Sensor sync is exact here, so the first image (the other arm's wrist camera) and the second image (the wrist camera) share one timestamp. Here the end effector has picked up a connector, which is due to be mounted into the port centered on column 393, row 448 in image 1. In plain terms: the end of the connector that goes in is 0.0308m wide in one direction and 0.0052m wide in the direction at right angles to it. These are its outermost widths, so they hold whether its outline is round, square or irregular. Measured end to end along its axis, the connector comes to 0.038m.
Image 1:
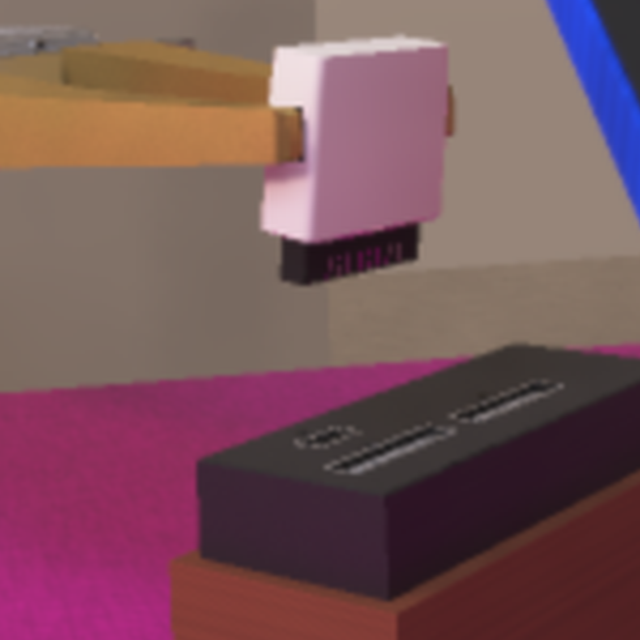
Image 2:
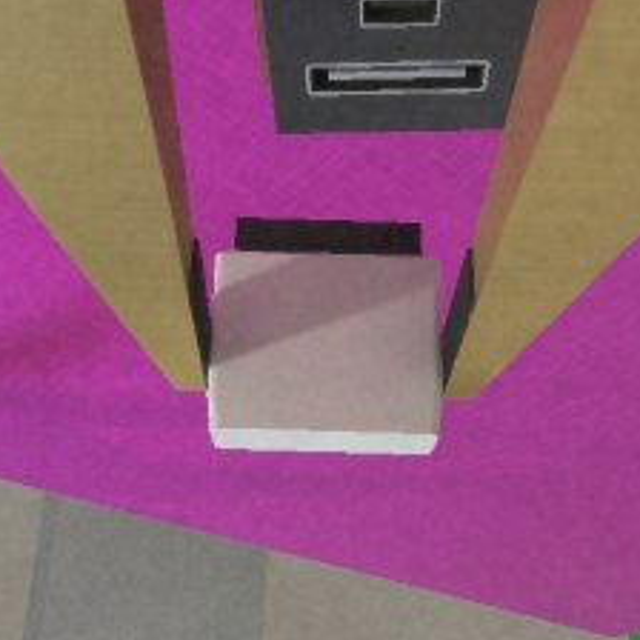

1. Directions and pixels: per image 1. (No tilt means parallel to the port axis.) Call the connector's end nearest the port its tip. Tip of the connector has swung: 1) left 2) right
1
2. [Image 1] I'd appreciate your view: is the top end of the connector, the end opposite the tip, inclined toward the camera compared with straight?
Yes
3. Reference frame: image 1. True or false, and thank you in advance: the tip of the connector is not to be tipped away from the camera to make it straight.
True
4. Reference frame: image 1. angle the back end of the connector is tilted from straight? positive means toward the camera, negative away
+5°
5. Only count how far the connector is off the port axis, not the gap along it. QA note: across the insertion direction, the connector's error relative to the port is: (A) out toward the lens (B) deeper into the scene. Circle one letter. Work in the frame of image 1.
A
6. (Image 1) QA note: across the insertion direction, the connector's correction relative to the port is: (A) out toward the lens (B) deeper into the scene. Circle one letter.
B
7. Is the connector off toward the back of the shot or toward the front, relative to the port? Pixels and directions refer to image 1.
Toward the front
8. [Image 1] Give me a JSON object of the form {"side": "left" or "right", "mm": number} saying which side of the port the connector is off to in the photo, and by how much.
{"side": "left", "mm": 6}
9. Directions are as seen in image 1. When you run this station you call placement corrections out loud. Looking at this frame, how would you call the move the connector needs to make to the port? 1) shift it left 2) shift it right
2
